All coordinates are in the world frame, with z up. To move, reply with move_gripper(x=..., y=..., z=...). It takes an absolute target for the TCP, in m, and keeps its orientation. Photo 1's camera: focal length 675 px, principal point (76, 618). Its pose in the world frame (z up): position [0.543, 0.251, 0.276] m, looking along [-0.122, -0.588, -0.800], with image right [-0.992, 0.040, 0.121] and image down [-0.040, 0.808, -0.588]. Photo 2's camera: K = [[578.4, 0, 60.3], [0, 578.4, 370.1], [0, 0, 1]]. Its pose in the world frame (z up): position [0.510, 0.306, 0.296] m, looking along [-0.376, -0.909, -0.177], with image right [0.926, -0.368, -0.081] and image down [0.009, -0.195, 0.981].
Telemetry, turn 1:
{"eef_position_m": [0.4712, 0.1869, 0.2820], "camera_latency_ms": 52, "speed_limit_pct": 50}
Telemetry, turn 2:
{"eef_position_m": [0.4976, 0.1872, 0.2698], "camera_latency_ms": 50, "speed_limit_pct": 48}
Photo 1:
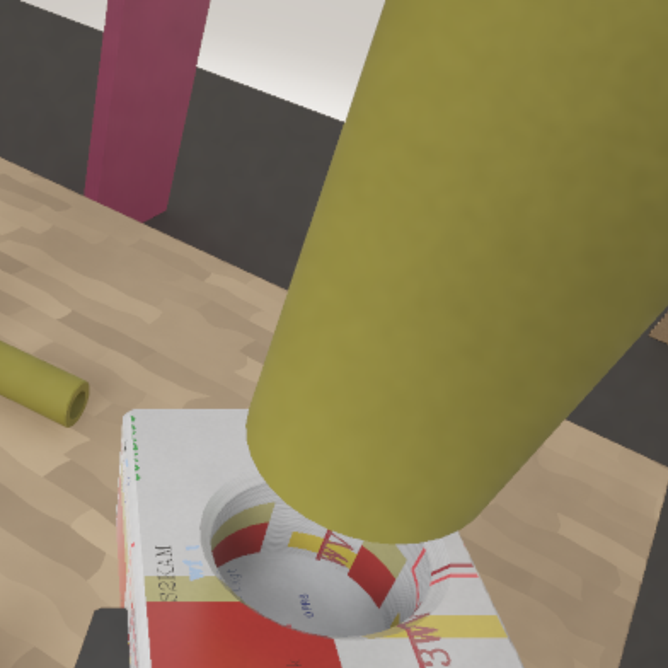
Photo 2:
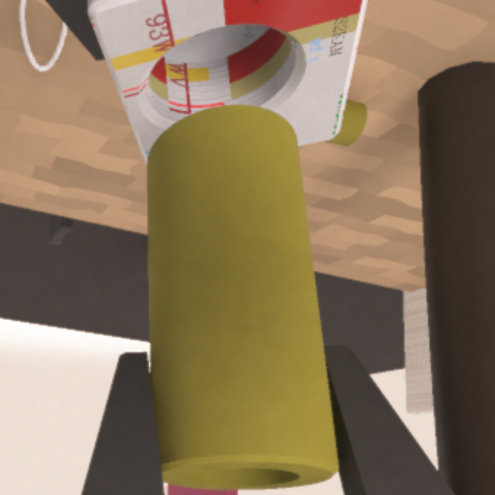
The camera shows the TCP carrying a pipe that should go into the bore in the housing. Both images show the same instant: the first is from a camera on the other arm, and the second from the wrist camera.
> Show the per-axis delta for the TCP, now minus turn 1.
[0.0264, 0.0003, -0.0122]

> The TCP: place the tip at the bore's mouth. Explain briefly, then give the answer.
Now at [0.4976, 0.1872, 0.2698]
Move by [-0.0005, 0.0019, -0.0176]
x: 0.4976 - 0.0005 = 0.4971
y: 0.1872 + 0.0019 = 0.1891
z: 0.2698 - 0.0176 = 0.2522
So: move_gripper(x=0.4971, y=0.1891, z=0.2522)

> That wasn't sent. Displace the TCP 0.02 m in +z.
move_gripper(x=0.4976, y=0.1872, z=0.2898)
